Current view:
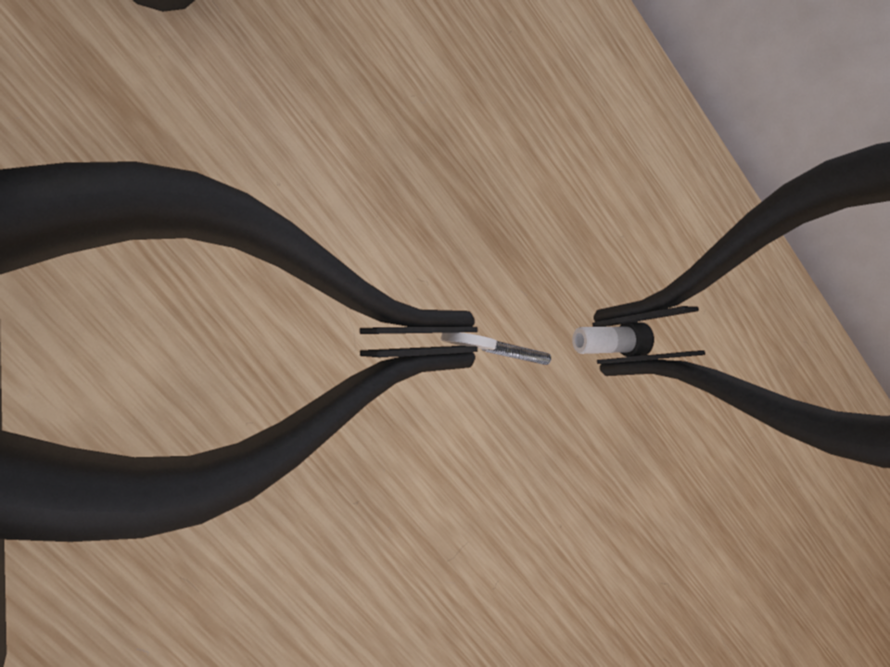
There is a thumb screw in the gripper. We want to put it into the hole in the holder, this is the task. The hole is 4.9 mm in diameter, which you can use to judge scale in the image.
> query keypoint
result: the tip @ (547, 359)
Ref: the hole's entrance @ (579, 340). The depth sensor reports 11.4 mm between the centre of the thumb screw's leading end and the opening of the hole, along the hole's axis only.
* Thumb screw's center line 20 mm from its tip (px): (496, 347)
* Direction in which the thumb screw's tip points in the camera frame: [0.85, 0.20, 0.49]
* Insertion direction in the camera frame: [0.96, -0.01, 0.29]
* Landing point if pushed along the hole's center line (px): (579, 358)
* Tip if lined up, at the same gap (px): (547, 341)

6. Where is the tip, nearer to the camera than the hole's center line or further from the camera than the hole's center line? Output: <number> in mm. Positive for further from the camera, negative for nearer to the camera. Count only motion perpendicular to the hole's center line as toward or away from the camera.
0.4

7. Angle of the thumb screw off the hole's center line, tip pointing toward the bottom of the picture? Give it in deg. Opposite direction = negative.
11

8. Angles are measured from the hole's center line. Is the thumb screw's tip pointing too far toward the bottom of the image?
Yes

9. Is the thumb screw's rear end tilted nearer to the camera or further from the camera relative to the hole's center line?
Nearer

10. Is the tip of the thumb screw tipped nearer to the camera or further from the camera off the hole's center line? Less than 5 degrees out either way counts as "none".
Further
